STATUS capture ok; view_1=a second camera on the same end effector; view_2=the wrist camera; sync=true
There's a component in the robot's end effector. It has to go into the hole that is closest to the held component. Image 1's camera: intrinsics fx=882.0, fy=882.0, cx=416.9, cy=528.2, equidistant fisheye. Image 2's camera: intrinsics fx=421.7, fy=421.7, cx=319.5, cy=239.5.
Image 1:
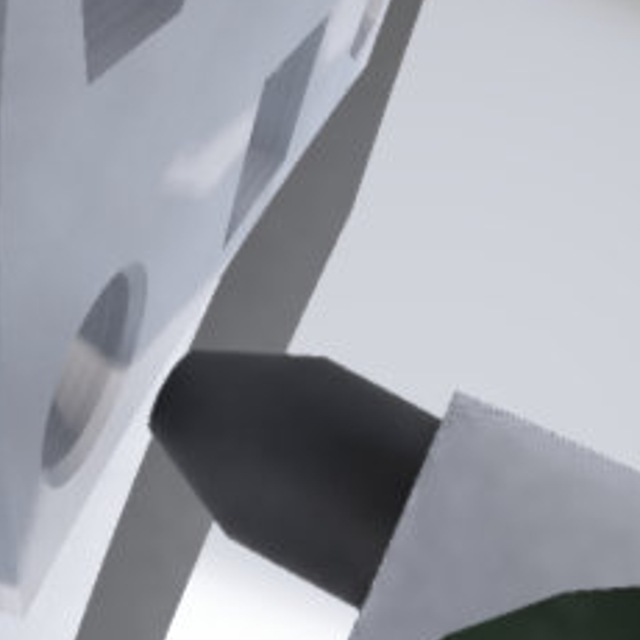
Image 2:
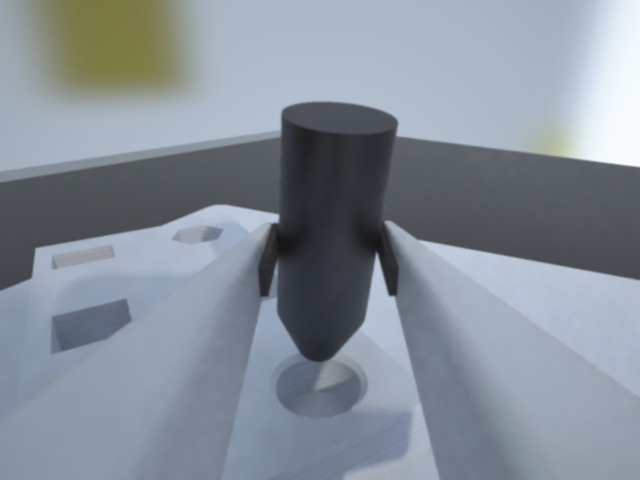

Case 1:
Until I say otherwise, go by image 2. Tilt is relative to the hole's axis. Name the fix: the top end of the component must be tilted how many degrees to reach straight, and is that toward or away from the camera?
8.5 degrees away from the camera

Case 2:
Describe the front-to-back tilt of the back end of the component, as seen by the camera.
Leaning toward the camera

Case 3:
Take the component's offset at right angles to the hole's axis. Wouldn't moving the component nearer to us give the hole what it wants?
Yes

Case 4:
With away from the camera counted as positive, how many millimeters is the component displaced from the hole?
4.5 mm

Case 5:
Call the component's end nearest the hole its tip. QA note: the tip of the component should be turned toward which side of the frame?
Right

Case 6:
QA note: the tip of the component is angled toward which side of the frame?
Left
